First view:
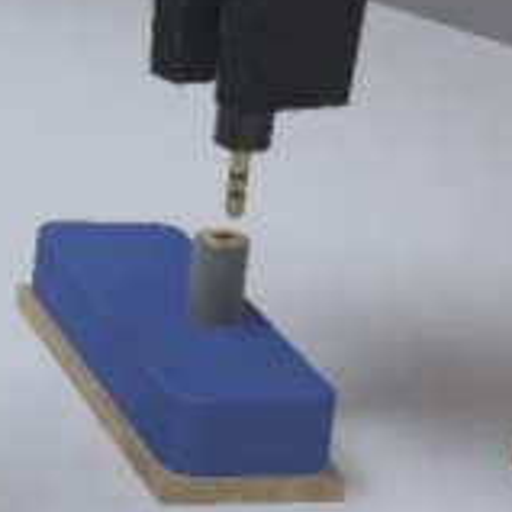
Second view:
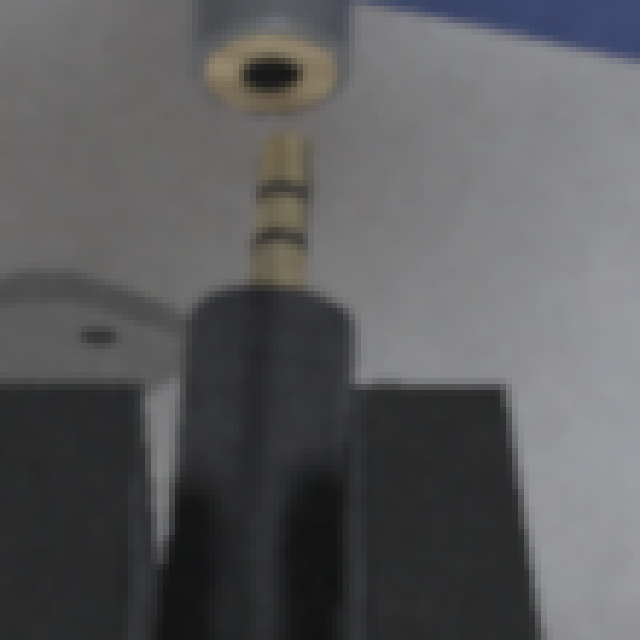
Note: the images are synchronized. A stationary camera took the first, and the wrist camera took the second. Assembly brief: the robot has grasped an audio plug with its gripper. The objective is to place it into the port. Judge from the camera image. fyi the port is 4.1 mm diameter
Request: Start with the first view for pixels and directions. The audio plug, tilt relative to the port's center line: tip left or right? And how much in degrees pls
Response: 0.0°
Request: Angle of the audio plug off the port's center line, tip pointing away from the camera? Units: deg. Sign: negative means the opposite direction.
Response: 5.6
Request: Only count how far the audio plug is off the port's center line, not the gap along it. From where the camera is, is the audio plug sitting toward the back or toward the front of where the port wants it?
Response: back
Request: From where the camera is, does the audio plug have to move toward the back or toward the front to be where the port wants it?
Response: front
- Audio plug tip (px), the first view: (233, 216)
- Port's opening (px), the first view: (222, 236)
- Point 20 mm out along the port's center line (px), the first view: (235, 127)
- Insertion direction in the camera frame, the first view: [-0.11, 0.98, 0.16]
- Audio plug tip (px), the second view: (288, 142)
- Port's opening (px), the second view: (271, 74)
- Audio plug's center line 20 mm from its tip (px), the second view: (265, 417)
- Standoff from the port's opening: 3.1 mm
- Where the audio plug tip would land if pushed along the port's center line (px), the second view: (288, 101)
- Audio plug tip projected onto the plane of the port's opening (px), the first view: (231, 233)
